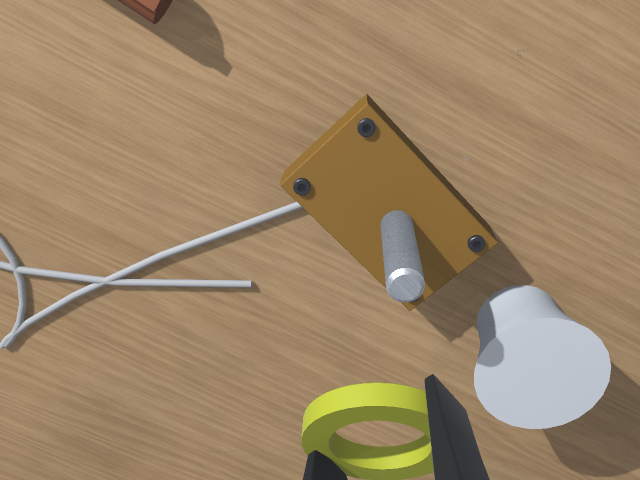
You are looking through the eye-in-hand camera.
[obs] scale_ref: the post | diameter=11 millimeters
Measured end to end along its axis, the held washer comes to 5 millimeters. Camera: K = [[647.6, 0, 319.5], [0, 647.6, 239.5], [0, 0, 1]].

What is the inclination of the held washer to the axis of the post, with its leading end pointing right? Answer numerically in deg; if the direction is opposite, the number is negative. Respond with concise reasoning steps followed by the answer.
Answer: Leading end at (379, 423)
10 mm back along its center line: (379, 474)
If it were straight, that would be at (381, 461)
The difference has a component of 3.6 px left
At about 5.7 px/mm, that's 3.6 / 5.7 = 0.6 mm
Its back end leans asin(0.6 / 10) = 3° that way, so its leading end points right
Answer: 3

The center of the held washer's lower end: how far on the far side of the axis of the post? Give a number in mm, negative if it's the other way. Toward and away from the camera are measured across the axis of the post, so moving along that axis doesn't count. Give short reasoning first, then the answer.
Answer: Leading end at (379, 423), post at (405, 287)
Gap along the axis ≈ 63.7 mm
Pushed straight on, it lands at (372, 270)
Its miss has a component of 19.8 px toward the camera
Scale that way ≈ 3.19 px/mm
Offset = 19.8 / 3.19 = 6.2 mm
Answer: -6.2

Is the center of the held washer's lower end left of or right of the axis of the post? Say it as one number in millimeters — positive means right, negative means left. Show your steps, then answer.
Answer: Leading end at (379, 423), post at (405, 287)
Gap along the axis ≈ 63.7 mm
Pushed straight on, it lands at (372, 270)
Its miss has a component of 31.8 px left
Scale that way ≈ 3.6 px/mm
Offset = 31.8 / 3.6 = 8.8 mm
Answer: -8.8

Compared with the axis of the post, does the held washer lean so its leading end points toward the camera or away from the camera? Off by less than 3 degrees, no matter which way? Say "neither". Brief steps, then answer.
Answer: If it were straight, the held washer would be seen about 40° from end-on
It's seen about 62° from end-on
Its back end leans 62 - 40 = 22° away from the camera, so its leading end points toward the camera
Answer: Toward
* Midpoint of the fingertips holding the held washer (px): (384, 428)
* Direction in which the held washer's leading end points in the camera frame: [0.06, -0.72, 0.69]
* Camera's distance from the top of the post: 18.4 cm
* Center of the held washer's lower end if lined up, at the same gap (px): (429, 445)
